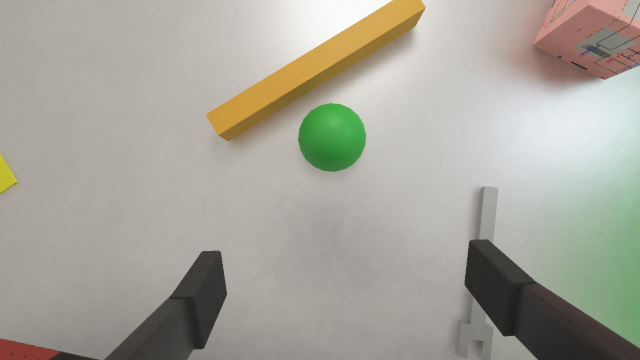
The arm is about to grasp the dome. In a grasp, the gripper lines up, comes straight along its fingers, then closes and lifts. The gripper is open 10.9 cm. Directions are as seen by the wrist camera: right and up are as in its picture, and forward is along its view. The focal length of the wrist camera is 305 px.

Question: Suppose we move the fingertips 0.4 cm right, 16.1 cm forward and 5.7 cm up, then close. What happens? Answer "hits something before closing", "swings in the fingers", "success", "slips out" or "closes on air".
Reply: slips out

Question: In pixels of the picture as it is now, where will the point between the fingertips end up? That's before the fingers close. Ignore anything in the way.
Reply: (336, 162)

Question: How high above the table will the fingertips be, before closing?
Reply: 1.5 cm

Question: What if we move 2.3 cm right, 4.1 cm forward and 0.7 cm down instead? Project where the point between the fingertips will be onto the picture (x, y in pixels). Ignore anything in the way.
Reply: (378, 260)

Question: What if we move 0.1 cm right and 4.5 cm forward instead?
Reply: (341, 246)

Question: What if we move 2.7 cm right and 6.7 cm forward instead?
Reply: (377, 239)
